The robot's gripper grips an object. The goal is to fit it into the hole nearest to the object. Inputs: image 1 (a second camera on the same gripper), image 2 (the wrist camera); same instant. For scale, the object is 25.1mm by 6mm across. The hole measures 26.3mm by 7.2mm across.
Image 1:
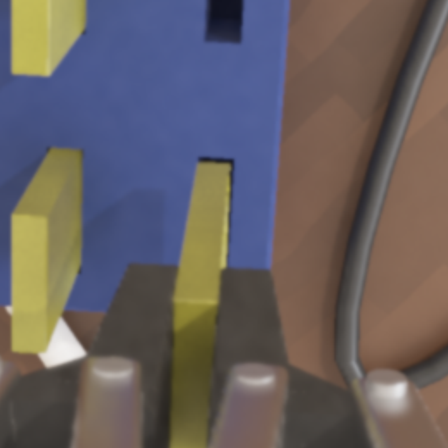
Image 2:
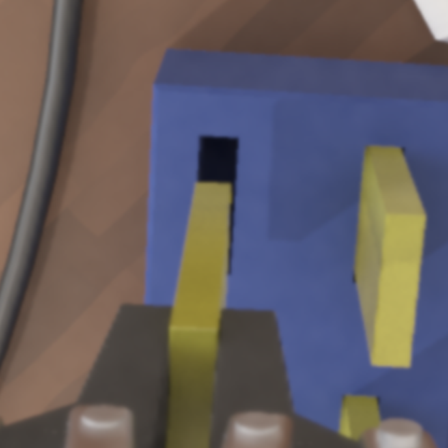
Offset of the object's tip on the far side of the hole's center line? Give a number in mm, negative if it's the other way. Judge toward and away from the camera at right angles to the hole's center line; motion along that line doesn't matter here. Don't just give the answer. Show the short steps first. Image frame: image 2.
Image 2: leading end at (210, 252), hole at (215, 206)
Image 1: leading end at (211, 226), hole at (212, 220)
Let g be the gap along the axis, d the offset away from image 2's camera, and s the offset to the right in image 2
s ≈ 0.2 mm
In image 2 it looks 8.1 mm out along the axis: 0.27 g + 0.96 d = 8.1
In image 1 it looks 1.2 mm out along the axis: 0.31 g - 0.95 d - 0.01 s = 1.2
Solving: g = 16.0 mm, d = 3.9 mm
=> 3.9
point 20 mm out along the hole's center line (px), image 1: (209, 253)
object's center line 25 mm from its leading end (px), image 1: (206, 272)
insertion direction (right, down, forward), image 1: [0.02, -0.34, 0.94]
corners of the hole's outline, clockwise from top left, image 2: (199, 134), (239, 137), (230, 275), (192, 272)
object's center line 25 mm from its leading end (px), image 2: (205, 300)
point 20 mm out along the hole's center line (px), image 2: (211, 238)
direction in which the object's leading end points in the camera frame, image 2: [0.02, -0.34, 0.94]
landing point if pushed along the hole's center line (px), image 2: (213, 226)
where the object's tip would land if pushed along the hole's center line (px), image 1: (214, 202)
